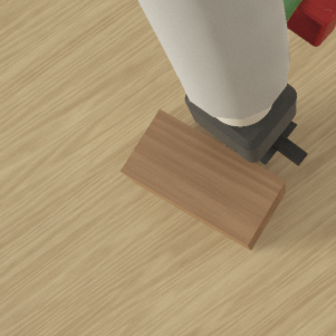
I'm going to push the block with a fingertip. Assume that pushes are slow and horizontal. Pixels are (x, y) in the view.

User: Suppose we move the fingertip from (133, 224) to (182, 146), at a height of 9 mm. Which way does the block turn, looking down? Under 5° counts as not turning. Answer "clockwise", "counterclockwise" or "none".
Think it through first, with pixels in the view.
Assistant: In the view, it goes mostly up.
The center of mass is at (207, 182). Projected to the push's height, it's at (209, 186).
The push's line passes left of the center of mass.
Pushing up, left of the center of mass, turns it clockwise.
Answer: clockwise
